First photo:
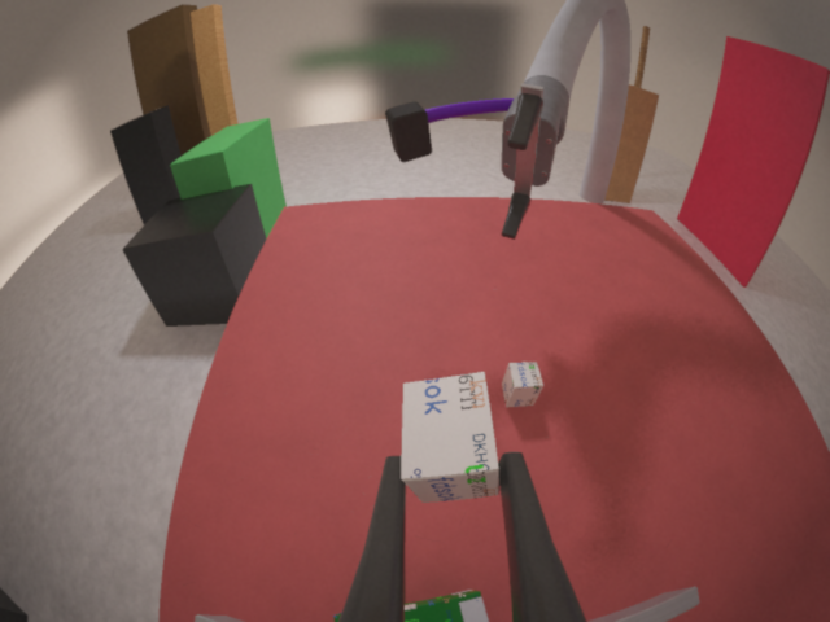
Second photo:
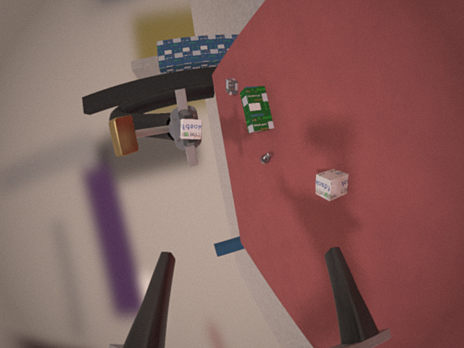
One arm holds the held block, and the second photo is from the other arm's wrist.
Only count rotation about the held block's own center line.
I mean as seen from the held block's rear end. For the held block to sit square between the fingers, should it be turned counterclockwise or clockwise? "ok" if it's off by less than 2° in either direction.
clockwise
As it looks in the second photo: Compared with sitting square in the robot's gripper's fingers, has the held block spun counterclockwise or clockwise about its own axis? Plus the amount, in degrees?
clockwise, 13°
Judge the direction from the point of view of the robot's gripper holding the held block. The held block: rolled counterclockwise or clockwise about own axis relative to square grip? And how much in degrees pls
counterclockwise, 13°
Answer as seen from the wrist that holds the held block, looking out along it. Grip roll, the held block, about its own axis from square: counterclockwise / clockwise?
counterclockwise
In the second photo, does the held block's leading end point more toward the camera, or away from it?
toward
